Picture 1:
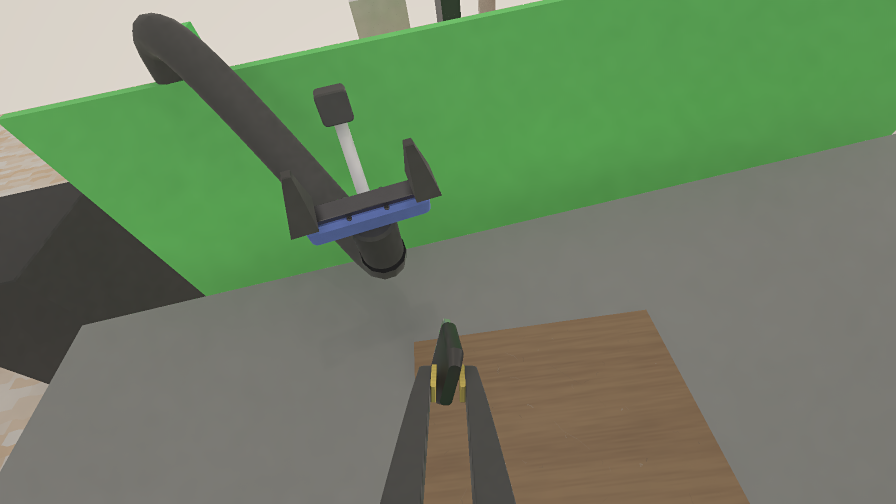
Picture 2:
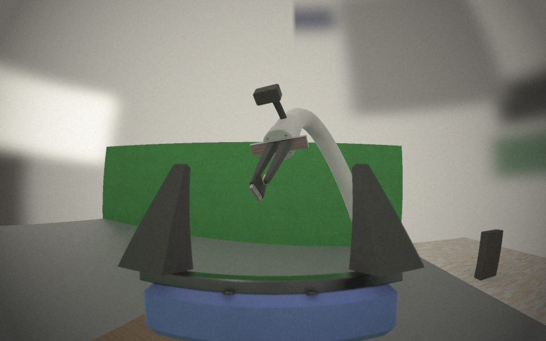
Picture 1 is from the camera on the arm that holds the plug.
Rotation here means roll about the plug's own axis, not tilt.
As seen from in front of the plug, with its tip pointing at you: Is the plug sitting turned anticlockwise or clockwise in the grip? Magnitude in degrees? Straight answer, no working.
Anticlockwise, 13.8°
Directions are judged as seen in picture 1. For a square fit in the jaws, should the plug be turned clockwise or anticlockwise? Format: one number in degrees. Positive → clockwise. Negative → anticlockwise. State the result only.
-13.8
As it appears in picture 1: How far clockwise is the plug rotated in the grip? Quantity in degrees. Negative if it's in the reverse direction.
13.8
